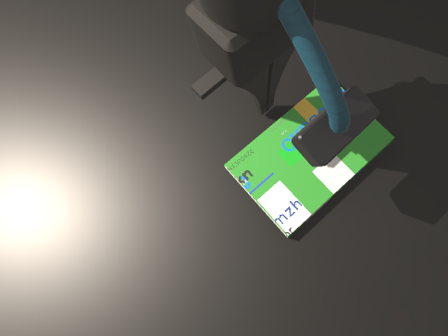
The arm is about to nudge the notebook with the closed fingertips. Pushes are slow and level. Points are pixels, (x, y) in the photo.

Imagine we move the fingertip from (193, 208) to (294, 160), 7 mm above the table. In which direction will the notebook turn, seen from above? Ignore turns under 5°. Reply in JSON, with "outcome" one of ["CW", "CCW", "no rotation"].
{"outcome": "no rotation"}
